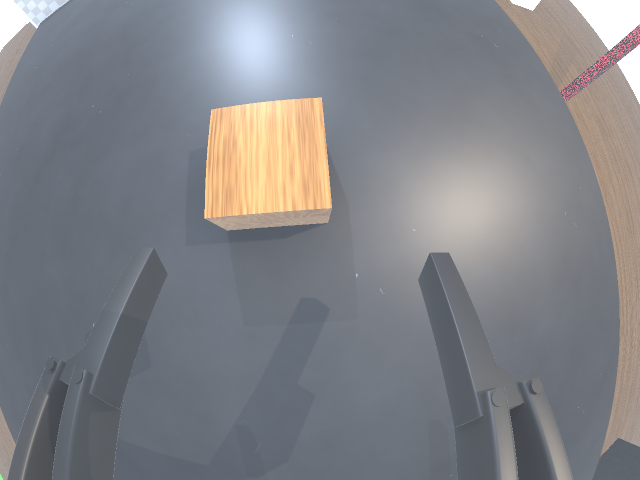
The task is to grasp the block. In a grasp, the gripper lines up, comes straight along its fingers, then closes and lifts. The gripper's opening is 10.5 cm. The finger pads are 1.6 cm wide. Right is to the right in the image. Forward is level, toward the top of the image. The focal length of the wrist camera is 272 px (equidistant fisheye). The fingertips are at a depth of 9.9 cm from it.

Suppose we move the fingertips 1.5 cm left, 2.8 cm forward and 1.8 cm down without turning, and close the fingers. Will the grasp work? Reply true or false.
false

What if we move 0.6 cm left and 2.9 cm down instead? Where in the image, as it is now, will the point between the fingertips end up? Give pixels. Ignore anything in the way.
(279, 268)

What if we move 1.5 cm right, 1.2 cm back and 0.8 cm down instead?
(325, 297)

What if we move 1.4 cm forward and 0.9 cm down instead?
(289, 231)

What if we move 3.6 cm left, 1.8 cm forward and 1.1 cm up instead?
(186, 212)

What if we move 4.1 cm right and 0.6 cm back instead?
(394, 282)

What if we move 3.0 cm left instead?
(210, 265)

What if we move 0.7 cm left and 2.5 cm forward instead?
(270, 201)
